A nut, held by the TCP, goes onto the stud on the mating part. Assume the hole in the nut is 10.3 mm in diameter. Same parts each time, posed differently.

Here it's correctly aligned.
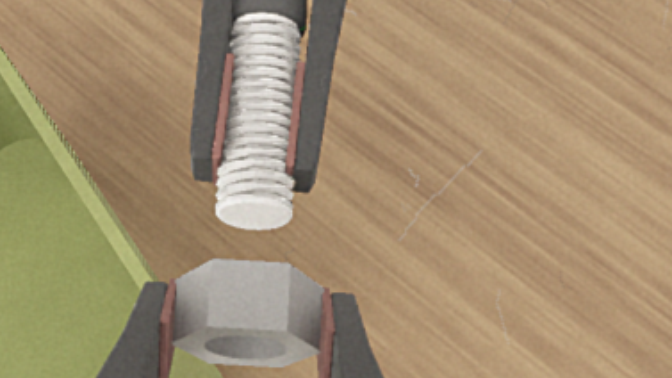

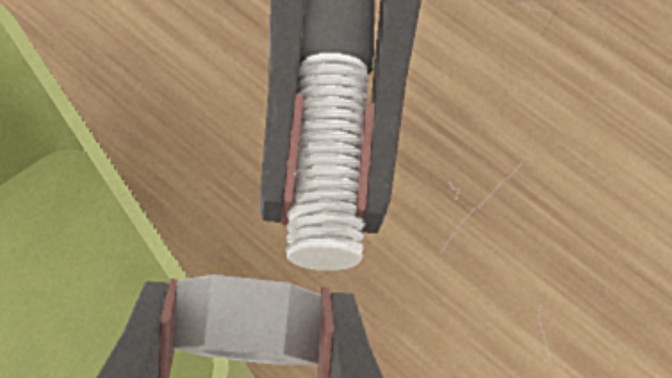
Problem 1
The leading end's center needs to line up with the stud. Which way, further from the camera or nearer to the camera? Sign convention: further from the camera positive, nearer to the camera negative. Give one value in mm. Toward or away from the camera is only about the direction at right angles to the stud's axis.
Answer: +3

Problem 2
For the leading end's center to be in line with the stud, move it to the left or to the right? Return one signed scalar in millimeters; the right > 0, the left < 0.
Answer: +9

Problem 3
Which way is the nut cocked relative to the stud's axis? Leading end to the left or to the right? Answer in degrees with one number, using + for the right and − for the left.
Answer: +3.2

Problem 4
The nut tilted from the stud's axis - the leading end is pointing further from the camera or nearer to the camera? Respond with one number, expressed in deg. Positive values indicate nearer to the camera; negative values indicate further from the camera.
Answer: +10.0

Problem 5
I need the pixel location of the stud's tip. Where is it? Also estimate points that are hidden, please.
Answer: (324, 258)

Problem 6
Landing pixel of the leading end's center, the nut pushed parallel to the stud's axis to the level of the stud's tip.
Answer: (253, 248)

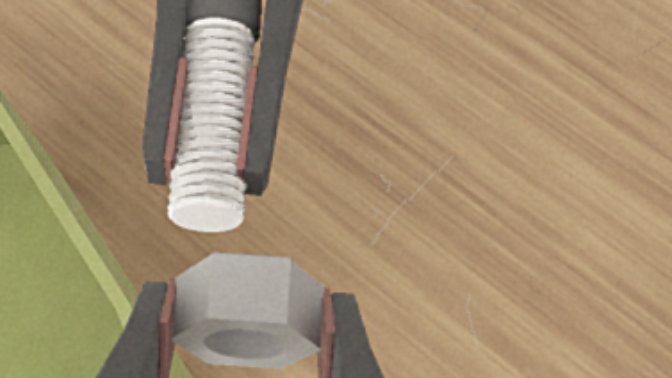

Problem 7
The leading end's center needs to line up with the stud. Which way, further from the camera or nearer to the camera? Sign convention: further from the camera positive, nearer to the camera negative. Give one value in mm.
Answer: +2

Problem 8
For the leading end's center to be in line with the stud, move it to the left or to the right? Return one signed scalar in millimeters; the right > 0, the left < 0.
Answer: -6

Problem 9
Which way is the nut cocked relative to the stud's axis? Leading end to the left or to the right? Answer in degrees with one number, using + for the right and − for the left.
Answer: +0.8

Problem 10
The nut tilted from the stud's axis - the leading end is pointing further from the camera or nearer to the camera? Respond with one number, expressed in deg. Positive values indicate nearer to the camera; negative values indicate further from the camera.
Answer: -3.6

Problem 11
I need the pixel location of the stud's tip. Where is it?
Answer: (205, 218)

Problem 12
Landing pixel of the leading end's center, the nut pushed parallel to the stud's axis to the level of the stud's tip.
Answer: (254, 215)

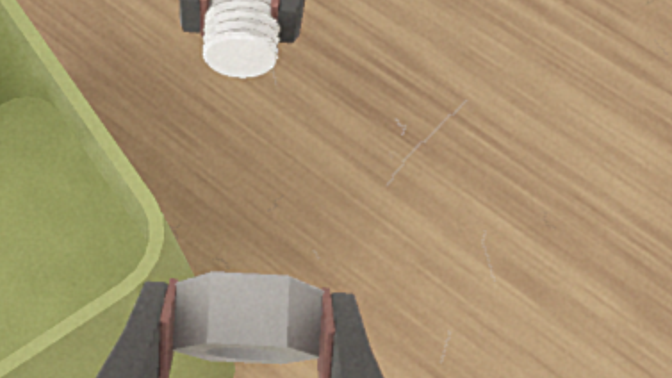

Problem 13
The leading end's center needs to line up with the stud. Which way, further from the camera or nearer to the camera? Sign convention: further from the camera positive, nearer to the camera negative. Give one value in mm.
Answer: -3

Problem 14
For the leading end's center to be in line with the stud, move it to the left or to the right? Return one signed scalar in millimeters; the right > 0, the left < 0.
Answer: -3

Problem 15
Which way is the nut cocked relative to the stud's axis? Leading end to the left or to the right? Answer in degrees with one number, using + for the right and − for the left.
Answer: -0.6

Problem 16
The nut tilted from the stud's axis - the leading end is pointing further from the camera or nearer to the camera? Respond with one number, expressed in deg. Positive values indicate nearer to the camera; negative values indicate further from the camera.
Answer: +12.0

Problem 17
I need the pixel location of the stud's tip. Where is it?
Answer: (239, 58)

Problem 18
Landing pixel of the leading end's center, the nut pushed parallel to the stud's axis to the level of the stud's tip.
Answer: (262, 74)

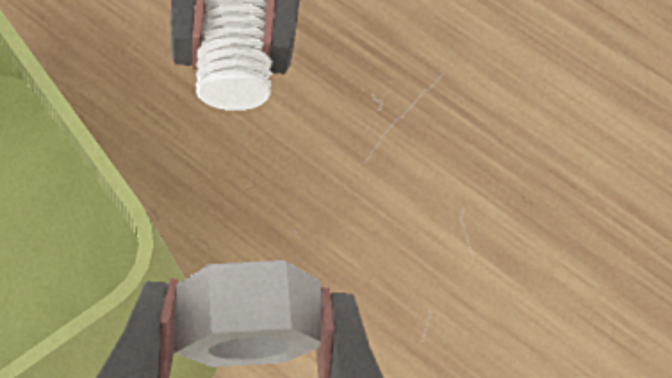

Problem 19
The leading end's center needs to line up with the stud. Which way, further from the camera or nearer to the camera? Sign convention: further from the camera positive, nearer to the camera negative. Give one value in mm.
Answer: 0

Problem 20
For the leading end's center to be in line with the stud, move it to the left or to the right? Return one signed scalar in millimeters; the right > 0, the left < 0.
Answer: -2

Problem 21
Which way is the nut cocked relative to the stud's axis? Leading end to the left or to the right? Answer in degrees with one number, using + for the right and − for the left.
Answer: -4.9

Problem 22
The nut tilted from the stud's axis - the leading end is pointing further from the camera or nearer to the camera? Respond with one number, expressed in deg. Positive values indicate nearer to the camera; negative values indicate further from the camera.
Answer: +0.7

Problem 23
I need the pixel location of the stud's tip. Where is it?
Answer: (233, 94)

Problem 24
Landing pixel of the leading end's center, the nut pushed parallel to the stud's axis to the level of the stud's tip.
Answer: (249, 93)

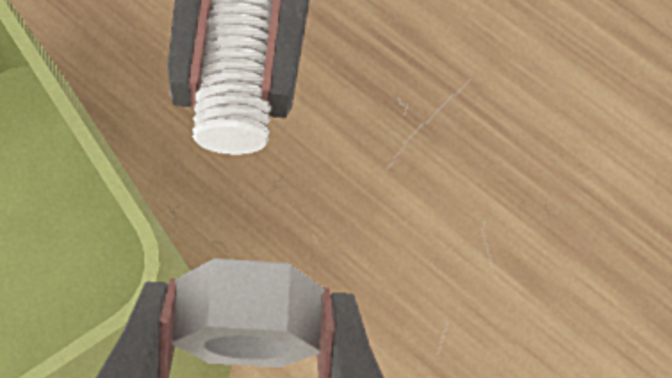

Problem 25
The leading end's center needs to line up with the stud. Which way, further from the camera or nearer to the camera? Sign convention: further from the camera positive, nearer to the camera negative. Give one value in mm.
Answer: +1

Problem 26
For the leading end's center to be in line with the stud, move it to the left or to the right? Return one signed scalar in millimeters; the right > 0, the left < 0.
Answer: -4

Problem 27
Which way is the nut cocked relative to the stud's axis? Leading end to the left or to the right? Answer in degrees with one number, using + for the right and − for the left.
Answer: -0.2

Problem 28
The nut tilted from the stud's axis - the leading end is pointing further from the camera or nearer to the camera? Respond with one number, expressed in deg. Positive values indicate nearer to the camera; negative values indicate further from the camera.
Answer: -3.0

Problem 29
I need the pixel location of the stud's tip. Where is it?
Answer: (230, 140)

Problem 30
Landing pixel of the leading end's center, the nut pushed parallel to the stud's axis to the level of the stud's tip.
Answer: (258, 140)

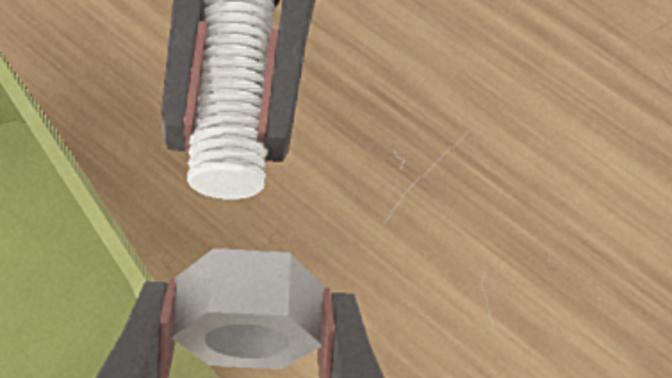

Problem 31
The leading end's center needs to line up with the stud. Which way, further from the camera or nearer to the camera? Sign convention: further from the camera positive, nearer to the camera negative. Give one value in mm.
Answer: -3

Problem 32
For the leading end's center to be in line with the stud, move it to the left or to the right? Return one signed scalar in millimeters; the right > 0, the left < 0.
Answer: -4

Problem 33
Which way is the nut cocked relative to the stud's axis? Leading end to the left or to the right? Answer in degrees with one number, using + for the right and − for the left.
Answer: -0.3

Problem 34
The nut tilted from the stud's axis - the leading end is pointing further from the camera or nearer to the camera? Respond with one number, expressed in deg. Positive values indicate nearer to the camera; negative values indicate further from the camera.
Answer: -7.4

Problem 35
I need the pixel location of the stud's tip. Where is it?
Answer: (226, 184)

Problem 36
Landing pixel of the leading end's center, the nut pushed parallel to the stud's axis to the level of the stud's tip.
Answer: (254, 194)

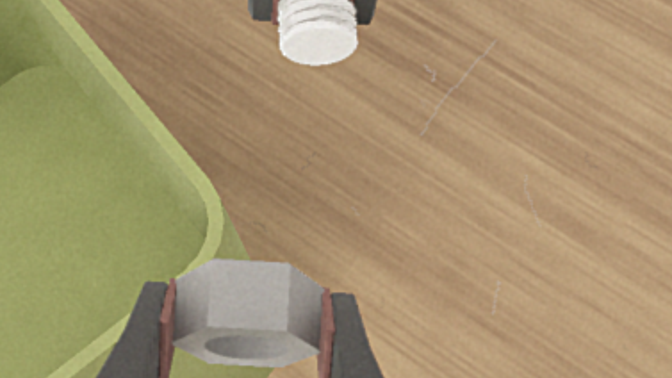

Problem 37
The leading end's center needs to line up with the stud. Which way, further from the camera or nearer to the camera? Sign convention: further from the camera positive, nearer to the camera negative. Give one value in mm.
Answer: -8

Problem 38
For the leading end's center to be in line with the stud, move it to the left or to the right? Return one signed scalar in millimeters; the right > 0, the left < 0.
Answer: +10

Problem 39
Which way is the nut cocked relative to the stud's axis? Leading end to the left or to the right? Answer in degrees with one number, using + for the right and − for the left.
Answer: +4.5

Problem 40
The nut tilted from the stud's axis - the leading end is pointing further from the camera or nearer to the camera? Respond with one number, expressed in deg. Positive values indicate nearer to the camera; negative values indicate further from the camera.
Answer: -0.2

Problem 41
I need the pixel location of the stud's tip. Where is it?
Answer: (318, 47)

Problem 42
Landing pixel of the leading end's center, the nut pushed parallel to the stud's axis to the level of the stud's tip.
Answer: (245, 82)
